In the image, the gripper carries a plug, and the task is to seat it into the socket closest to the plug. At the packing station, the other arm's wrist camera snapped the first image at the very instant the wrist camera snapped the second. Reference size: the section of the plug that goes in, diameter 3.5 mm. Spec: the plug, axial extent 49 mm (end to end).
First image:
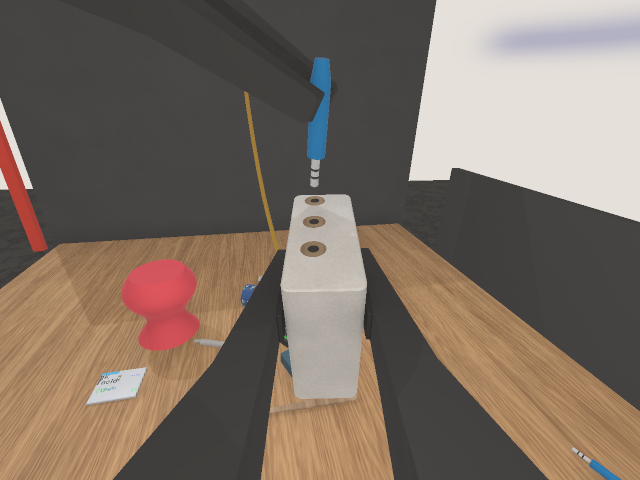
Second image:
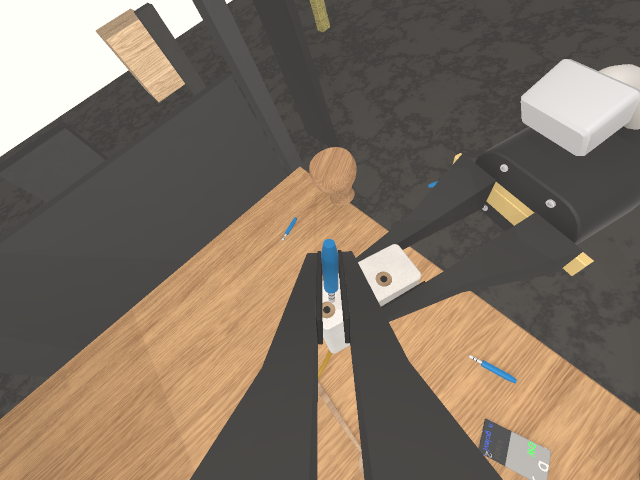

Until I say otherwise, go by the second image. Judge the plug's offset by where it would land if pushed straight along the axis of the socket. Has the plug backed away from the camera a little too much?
Yes
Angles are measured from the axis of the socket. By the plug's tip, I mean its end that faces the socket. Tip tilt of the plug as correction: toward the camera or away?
As correction, the tip should be tilted 6° away from the camera.
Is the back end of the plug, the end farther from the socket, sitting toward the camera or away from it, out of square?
Away from it
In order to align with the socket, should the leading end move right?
no
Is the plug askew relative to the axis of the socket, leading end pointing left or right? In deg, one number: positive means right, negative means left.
-4
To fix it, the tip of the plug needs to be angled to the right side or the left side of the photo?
It needs to be angled to the right side.
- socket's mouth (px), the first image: (314, 200)
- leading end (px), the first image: (314, 185)
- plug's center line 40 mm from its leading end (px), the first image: (320, 86)
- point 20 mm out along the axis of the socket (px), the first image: (313, 159)
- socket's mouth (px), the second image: (326, 309)
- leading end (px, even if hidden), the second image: (331, 300)
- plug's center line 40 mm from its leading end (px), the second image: (329, 255)
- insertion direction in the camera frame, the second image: [0.09, 0.56, 0.83]
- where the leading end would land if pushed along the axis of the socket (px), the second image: (333, 306)
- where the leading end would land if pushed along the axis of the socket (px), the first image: (314, 204)
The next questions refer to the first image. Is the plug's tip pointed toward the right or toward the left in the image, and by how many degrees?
Toward the left, 5°
